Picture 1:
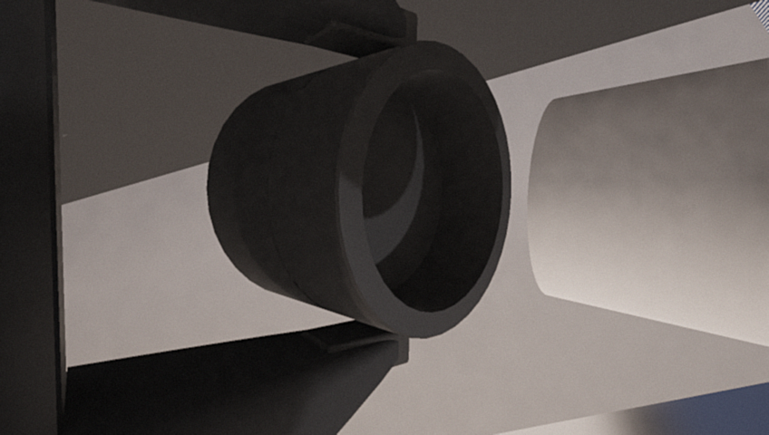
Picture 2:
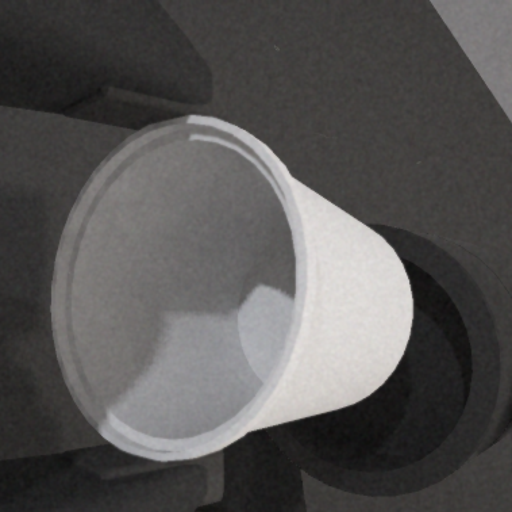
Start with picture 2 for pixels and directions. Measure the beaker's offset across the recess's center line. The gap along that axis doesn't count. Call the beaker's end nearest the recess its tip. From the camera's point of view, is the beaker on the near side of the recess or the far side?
The near side.
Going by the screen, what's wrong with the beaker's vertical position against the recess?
It's high
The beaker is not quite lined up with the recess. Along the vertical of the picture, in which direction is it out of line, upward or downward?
Upward
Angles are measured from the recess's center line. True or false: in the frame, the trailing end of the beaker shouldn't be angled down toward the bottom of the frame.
False
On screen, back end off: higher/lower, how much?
Higher, 6°
